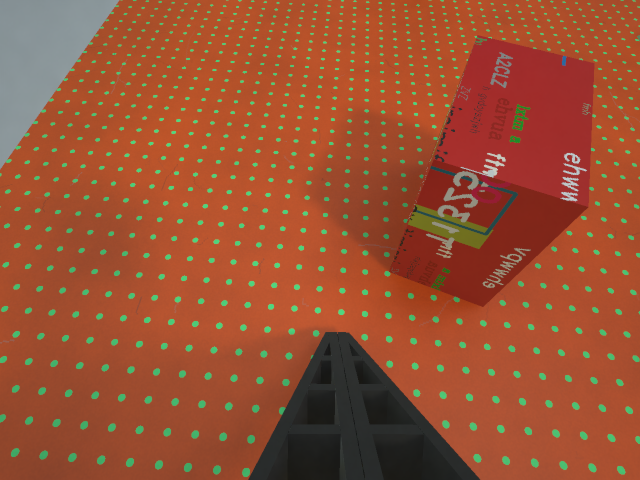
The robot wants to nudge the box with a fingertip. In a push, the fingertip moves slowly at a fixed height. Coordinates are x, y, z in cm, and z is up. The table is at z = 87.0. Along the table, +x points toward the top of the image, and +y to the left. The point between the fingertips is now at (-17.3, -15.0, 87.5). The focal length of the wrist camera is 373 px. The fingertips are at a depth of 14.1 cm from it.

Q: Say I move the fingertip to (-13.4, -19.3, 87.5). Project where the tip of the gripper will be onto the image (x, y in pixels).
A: (432, 255)

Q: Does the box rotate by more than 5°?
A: No

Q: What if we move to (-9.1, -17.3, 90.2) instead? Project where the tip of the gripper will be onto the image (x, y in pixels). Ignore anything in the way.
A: (389, 138)

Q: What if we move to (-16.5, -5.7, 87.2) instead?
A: (97, 322)

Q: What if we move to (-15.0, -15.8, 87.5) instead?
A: (354, 286)
